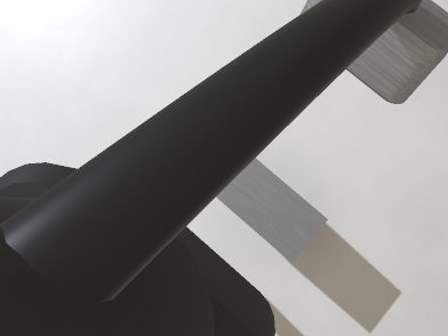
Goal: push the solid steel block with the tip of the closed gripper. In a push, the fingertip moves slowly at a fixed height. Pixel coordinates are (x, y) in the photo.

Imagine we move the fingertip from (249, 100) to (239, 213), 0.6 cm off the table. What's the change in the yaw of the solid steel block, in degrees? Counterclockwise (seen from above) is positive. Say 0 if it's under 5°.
53
